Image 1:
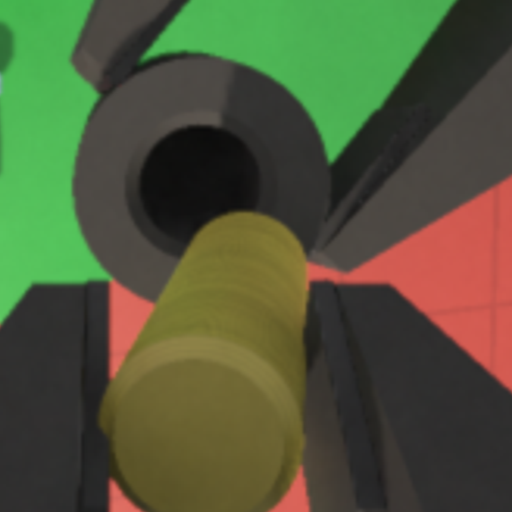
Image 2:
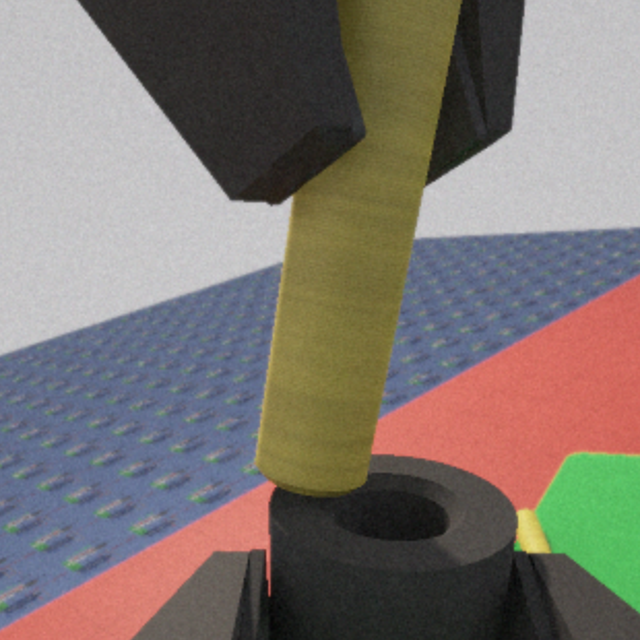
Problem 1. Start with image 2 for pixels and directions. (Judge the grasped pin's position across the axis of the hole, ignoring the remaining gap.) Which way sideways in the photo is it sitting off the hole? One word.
left

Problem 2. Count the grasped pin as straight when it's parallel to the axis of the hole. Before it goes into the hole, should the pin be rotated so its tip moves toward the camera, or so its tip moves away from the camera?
It should be rotated so its tip moves away from the camera.

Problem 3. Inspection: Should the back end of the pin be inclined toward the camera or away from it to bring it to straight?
The back end should be inclined 6.5° toward the camera.

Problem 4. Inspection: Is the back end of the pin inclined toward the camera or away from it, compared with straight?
The back end is inclined 6.5° away from the camera.

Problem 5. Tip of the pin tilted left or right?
Left

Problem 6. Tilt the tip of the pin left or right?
Right

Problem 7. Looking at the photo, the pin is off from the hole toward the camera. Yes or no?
No
